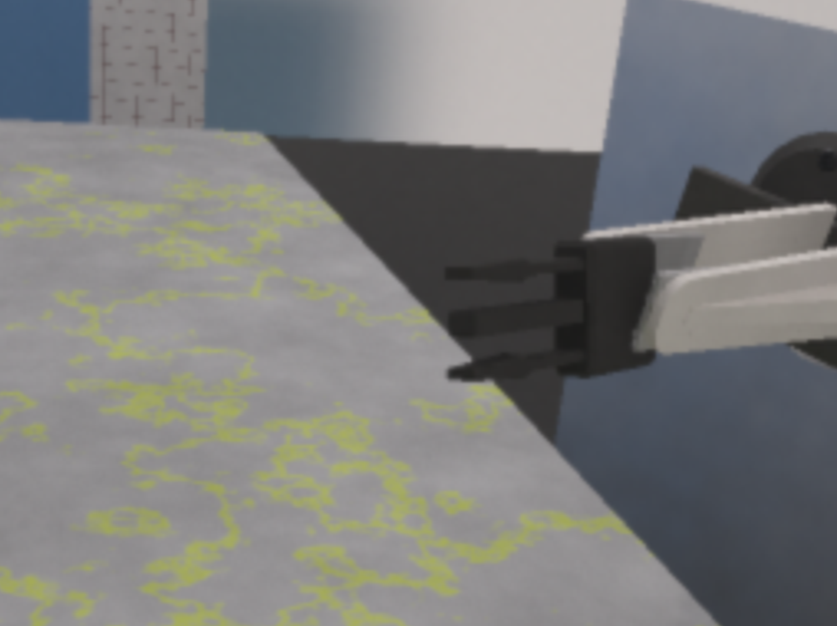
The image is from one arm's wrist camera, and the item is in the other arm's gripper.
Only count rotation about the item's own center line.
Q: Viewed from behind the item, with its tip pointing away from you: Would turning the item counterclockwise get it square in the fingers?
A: Yes
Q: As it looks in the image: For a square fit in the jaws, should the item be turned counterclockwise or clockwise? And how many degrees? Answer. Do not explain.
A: 22° clockwise
